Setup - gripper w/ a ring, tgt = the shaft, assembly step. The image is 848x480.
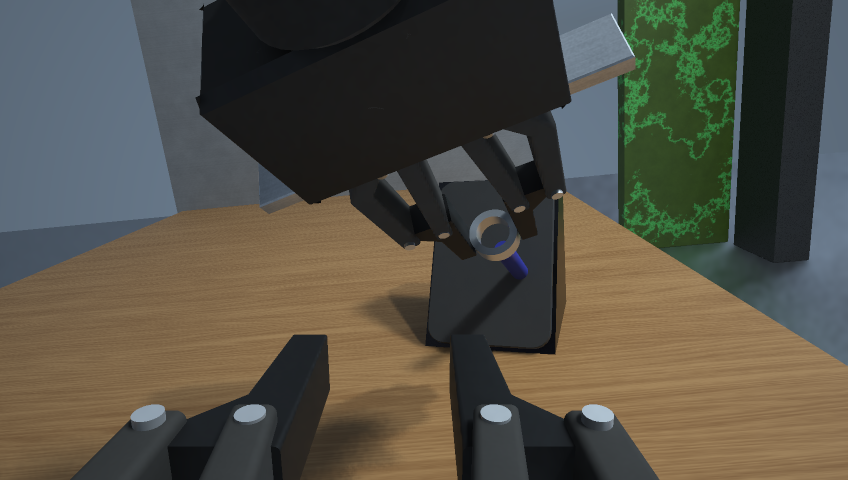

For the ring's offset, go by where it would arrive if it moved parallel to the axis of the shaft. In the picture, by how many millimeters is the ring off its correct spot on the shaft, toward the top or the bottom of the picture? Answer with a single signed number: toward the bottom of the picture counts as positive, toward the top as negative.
+11.1 mm
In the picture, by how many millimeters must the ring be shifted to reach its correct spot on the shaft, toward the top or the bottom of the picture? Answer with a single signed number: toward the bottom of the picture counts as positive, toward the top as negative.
-11.1 mm
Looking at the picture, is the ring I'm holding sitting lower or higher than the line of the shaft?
lower
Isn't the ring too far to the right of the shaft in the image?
Yes
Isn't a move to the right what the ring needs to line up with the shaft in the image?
No
